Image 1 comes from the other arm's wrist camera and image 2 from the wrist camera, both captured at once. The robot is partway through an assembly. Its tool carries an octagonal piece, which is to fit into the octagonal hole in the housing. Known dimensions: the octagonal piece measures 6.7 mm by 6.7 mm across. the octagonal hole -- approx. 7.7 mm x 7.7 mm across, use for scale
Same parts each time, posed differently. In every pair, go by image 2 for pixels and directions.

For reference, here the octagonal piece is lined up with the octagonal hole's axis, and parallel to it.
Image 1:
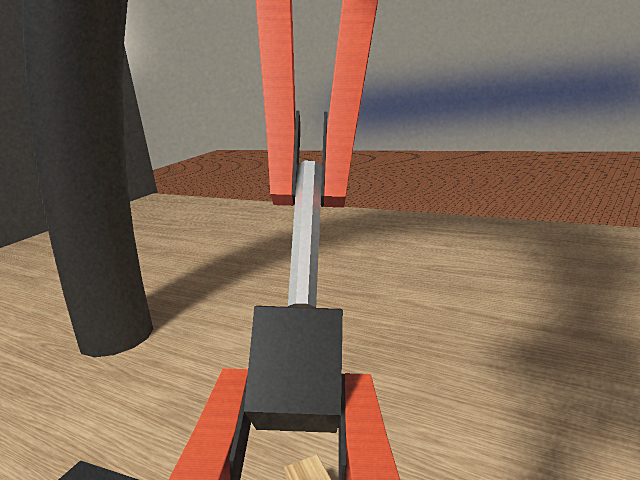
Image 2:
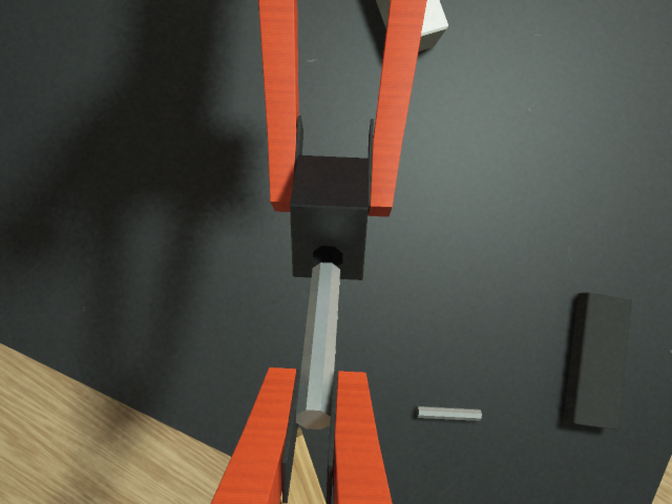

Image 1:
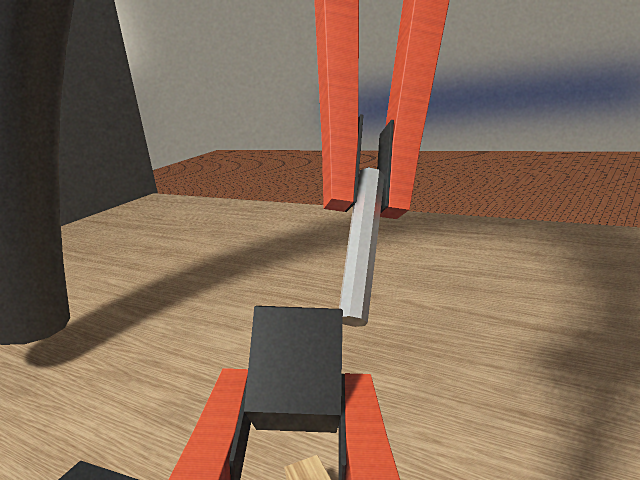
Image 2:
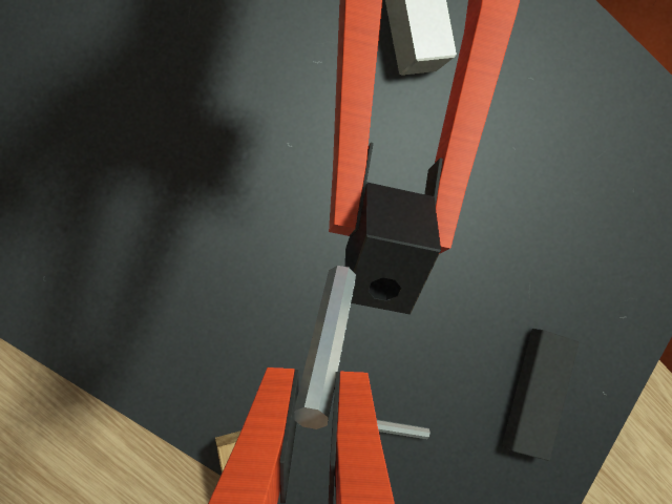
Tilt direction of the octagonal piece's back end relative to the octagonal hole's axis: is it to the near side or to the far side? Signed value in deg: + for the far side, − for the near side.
-2.0
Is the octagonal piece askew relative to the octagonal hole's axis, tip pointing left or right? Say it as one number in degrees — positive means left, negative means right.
-6.1
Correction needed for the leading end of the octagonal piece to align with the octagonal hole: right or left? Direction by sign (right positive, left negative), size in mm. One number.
10.7
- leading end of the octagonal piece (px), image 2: (341, 276)
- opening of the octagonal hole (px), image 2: (384, 289)

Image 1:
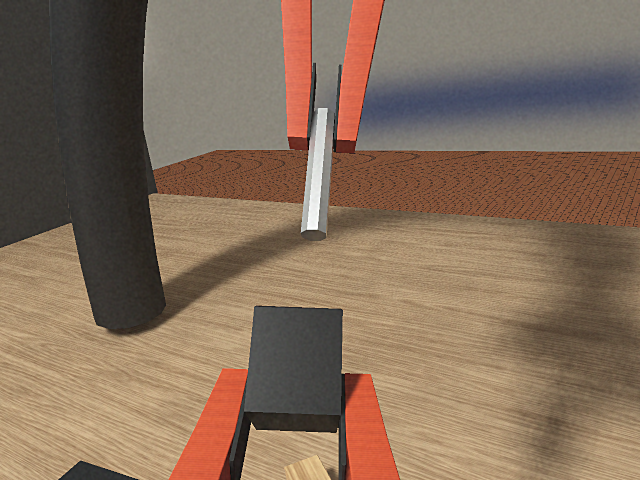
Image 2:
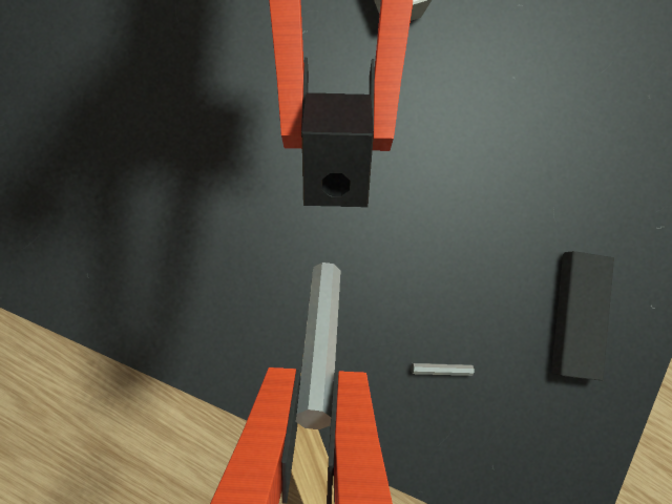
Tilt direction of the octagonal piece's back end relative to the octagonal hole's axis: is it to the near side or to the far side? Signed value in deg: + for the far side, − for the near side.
-0.7
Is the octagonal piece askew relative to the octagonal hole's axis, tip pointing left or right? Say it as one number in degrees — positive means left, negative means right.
-2.0
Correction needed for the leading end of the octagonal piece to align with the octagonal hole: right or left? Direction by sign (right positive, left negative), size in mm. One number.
1.8
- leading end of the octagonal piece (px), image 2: (326, 272)
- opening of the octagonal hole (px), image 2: (335, 185)

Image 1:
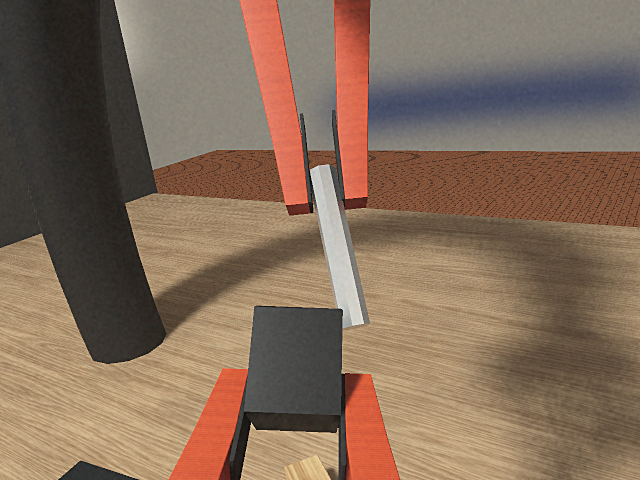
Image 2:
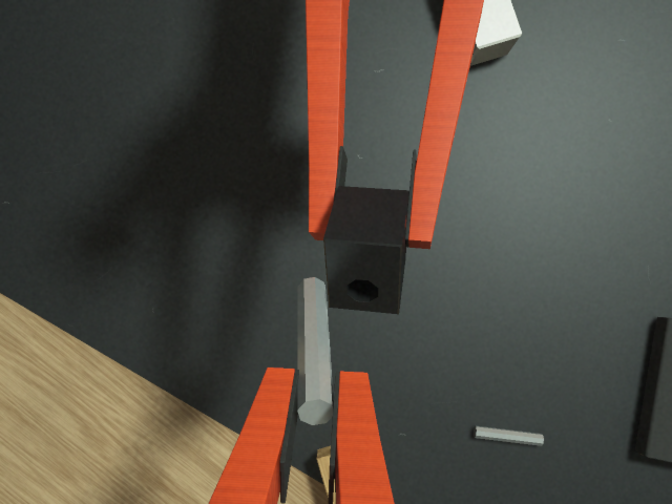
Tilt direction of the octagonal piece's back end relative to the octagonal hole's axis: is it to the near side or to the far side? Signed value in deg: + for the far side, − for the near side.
-12.9
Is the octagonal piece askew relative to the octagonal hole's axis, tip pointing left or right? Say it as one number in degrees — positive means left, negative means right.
10.9
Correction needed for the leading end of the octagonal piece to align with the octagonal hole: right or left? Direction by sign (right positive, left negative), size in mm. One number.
12.5
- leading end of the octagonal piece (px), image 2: (311, 288)
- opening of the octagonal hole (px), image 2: (362, 291)

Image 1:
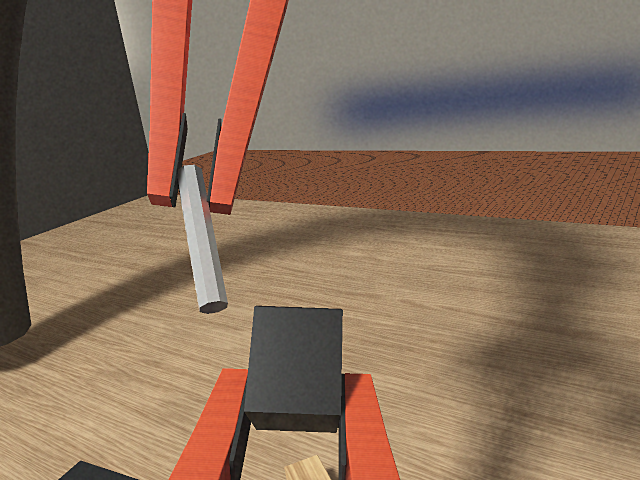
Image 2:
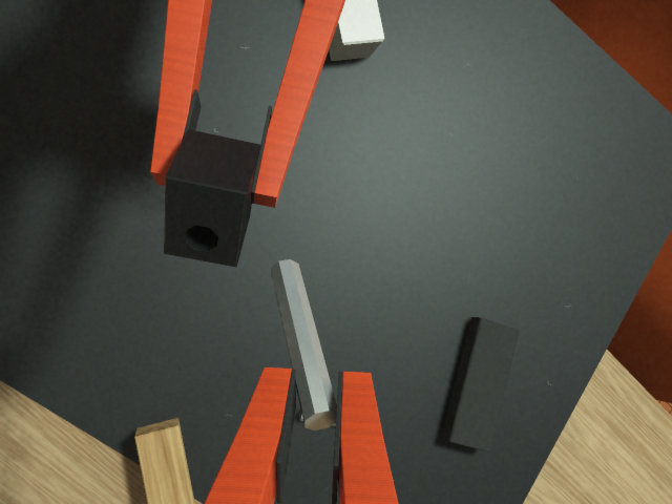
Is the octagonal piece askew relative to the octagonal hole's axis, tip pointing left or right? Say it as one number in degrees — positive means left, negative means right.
16.9
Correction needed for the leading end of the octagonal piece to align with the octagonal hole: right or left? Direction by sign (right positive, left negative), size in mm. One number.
-21.1
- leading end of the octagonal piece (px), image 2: (285, 269)
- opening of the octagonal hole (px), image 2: (201, 238)

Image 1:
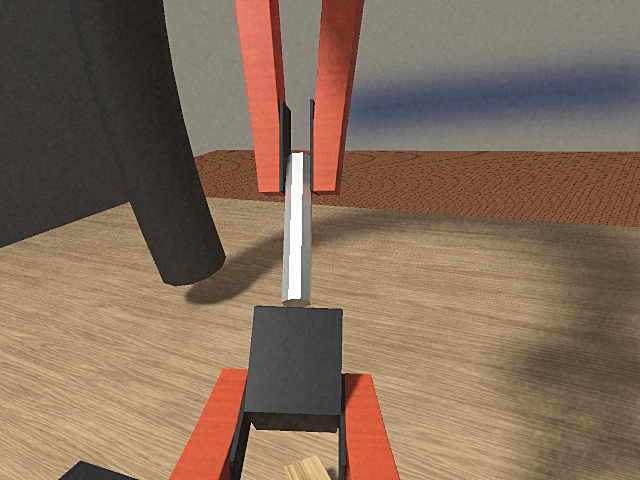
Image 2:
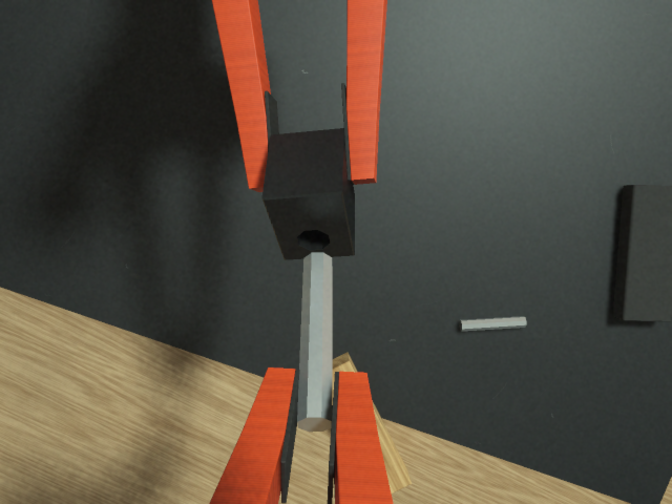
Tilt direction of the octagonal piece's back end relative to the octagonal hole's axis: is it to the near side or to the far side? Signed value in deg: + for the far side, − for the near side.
-3.2
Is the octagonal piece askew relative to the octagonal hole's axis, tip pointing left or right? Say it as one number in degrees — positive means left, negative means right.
1.3
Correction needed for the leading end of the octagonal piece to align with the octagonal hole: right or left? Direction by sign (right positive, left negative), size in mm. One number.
-1.4
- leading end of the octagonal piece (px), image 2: (318, 261)
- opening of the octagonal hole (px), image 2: (313, 240)
